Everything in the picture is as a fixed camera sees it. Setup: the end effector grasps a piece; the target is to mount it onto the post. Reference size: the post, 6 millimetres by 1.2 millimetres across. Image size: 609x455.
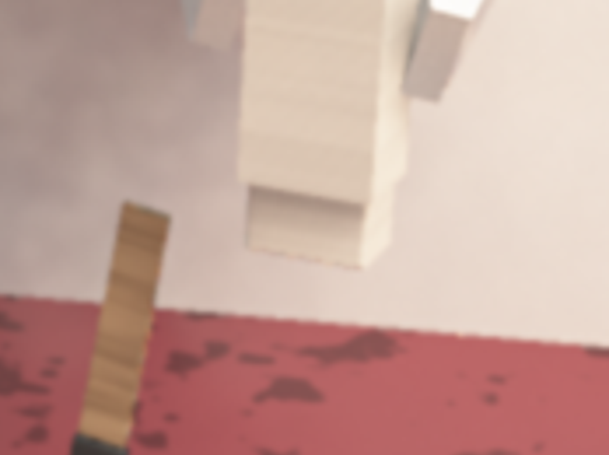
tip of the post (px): [147, 208]
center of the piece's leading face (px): [317, 246]
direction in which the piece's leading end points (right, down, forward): [-0.02, 0.93, 0.37]
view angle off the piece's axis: 68°
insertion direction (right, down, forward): [-0.15, 0.89, 0.43]
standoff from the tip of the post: 6.9 mm

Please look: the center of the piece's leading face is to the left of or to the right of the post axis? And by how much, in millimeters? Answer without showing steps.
right, 19.9 mm

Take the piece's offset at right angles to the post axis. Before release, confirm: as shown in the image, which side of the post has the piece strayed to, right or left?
Right

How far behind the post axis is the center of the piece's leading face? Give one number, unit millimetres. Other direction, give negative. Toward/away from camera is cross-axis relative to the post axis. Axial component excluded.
-15.6

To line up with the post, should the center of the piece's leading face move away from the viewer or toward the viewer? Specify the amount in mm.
away, 15.6 mm

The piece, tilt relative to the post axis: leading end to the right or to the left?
right

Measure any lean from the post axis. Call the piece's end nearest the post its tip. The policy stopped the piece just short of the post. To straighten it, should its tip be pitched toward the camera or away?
Its tip should be pitched away from the camera.

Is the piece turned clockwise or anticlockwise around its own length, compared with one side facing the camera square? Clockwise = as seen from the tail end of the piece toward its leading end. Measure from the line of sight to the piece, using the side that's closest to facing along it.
clockwise
